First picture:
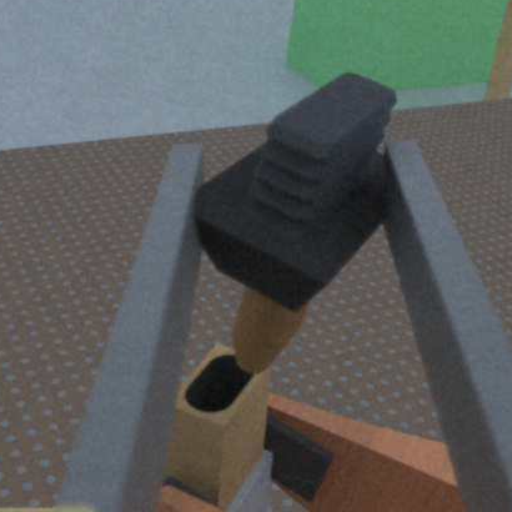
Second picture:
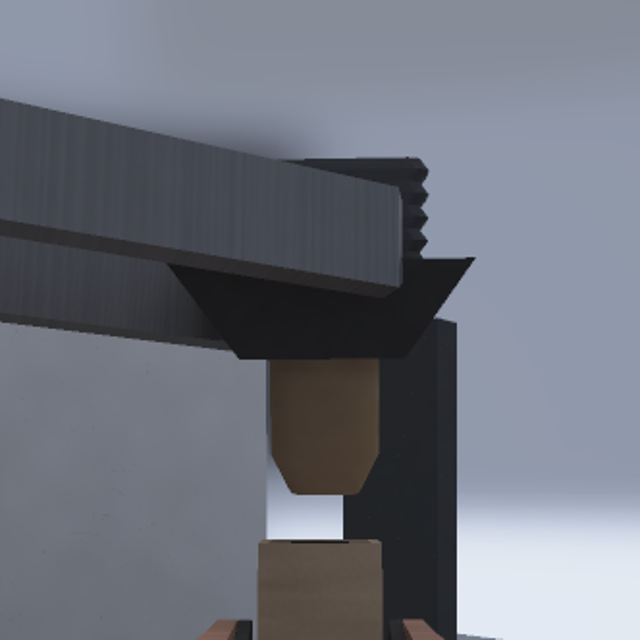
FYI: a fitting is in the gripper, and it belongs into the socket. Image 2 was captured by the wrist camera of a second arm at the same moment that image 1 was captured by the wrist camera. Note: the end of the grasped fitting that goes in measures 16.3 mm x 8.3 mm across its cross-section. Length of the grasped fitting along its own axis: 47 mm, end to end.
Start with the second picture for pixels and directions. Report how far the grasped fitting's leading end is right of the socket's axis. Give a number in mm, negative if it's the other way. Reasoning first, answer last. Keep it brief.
Tip at (324, 492), socket at (320, 541)
Gap along the axis ≈ 7.8 mm
Pushed straight in, it lands at (324, 543)
Its miss has a component of 4.9 px right
Scale that way ≈ 6.41 px/mm
Offset = 4.9 / 6.41 = 0.8 mm
Answer: 0.8
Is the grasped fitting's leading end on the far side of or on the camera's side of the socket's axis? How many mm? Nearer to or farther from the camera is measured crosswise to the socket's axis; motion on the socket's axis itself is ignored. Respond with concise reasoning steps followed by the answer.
The second picture: tip at (324, 492), socket at (320, 541)
The first picture: tip at (259, 354), socket at (220, 382)
Let g be the gap along the axis, d the offset away from the second picture's camera, and s the offset to the right in the second picture
s ≈ 0.8 mm
In the second picture it looks 7.5 mm out along the axis: 1.0 g + 0.05 d = 7.5
In the first picture it looks 6.1 mm across the axis (right is positive): -0.91 d + 0.41 s = 6.1
Solving: g = 7.8 mm, d = -6.3 mm
Answer: 6.3 mm to the camera's side
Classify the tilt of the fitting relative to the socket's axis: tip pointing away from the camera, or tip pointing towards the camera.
Away
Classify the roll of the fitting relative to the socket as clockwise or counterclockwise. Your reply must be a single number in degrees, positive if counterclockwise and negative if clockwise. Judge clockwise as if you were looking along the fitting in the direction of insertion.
-3
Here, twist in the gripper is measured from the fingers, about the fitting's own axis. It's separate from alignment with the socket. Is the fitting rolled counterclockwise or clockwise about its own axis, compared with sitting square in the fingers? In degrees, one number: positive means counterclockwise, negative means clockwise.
-28
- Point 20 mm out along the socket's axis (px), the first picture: (228, 282)
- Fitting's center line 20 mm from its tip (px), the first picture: (290, 258)
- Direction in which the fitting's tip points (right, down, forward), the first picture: [-0.24, 0.86, 0.45]
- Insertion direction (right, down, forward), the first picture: [-0.08, 0.92, 0.38]
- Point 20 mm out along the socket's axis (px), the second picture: (320, 416)
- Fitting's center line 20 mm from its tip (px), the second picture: (323, 359)
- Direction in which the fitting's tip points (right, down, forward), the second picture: [0.01, 0.99, 0.17]
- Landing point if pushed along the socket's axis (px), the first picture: (255, 391)
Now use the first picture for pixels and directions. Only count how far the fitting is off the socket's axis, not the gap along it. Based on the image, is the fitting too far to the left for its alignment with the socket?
No
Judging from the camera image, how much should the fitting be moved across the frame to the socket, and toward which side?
6.1 mm toward the left
